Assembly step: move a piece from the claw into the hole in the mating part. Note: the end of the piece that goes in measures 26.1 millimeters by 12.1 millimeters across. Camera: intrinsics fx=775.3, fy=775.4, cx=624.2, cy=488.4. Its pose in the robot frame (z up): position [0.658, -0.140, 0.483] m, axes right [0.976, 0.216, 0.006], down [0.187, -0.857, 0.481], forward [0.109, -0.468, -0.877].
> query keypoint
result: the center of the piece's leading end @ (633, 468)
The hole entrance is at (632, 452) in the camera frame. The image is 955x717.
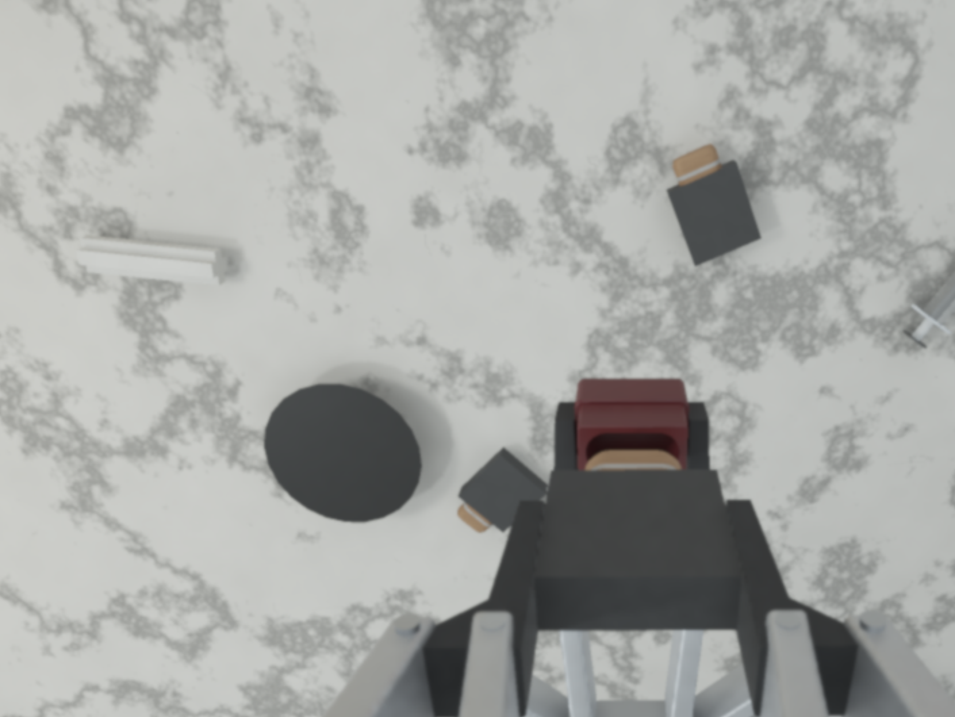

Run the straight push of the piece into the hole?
Yes. It's lined up and straight, so push it straight in.

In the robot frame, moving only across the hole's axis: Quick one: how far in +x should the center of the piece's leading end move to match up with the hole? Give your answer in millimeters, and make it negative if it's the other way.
0.0

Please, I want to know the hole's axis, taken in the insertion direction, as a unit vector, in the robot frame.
[-0.01, 0.02, -1.00]

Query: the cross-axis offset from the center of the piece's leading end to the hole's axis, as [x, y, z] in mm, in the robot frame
[0.0, 0.0, 0.0]

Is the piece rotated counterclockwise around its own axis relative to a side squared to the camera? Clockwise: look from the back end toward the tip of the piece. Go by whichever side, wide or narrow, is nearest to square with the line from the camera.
No

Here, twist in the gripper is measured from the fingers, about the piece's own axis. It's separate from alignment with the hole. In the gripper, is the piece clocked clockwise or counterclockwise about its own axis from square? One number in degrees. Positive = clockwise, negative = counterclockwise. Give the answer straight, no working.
0

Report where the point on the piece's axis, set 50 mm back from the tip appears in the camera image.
(636, 578)

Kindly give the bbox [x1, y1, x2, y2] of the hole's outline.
[585, 432, 679, 472]

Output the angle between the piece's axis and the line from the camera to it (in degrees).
28°

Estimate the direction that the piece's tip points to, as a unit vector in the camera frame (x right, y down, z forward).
[-0.01, -0.50, 0.87]

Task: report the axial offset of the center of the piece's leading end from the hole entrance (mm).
9.2 mm

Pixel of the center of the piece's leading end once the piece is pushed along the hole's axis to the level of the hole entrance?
(632, 452)
